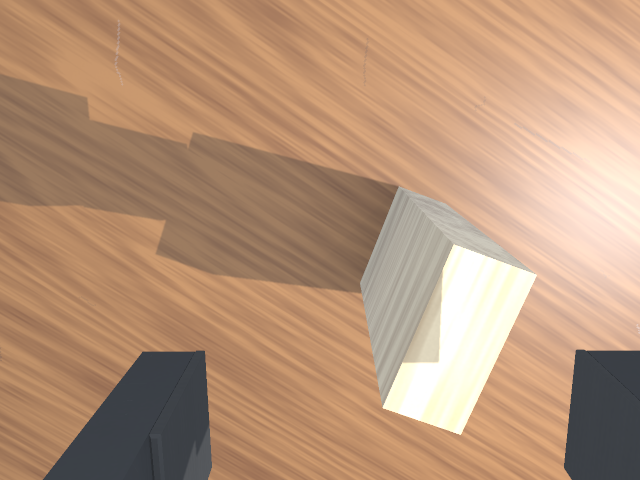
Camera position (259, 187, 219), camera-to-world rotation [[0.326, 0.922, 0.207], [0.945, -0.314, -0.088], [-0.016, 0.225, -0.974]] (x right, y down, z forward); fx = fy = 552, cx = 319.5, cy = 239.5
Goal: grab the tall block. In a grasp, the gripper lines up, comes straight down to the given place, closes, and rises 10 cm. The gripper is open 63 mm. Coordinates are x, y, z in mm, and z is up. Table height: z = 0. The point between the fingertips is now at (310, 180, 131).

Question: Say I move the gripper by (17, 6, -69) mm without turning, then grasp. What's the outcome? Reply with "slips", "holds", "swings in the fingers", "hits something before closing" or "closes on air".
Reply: holds

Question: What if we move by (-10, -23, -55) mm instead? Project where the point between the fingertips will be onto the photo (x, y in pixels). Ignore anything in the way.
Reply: (275, 297)

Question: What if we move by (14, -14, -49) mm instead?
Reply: (335, 373)

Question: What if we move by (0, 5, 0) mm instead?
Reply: (415, 401)

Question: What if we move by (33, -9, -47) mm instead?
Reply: (373, 433)

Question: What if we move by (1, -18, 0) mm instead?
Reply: (293, 442)

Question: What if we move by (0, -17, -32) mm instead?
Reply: (303, 359)
